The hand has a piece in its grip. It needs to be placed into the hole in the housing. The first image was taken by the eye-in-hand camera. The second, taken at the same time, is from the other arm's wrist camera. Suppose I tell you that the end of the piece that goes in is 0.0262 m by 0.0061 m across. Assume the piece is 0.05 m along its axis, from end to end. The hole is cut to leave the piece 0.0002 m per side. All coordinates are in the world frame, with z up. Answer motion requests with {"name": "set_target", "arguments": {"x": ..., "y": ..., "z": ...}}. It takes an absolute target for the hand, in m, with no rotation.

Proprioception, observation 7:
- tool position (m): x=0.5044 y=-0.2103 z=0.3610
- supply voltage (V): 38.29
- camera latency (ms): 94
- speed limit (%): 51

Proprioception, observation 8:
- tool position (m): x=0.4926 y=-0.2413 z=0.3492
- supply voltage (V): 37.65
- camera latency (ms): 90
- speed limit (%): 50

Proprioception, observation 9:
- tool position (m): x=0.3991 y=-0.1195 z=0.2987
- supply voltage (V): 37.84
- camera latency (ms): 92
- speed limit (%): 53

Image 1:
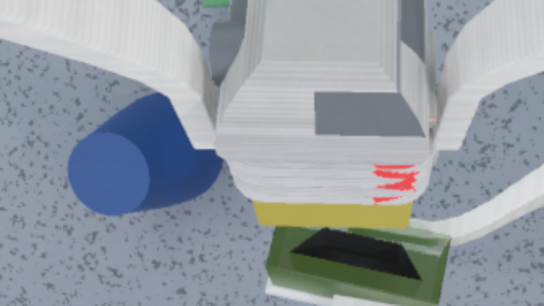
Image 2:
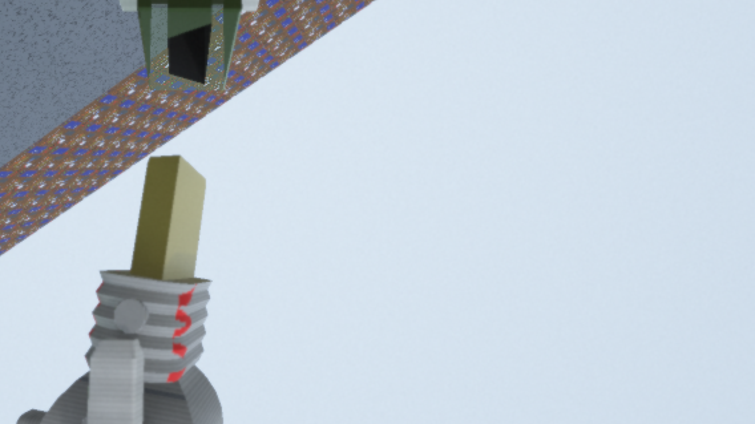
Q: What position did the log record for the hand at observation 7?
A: x=0.5044 y=-0.2103 z=0.3610

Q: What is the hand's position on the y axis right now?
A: -0.1195 m

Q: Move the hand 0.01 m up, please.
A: {"name": "set_target", "arguments": {"x": 0.3991, "y": -0.1195, "z": 0.3087}}
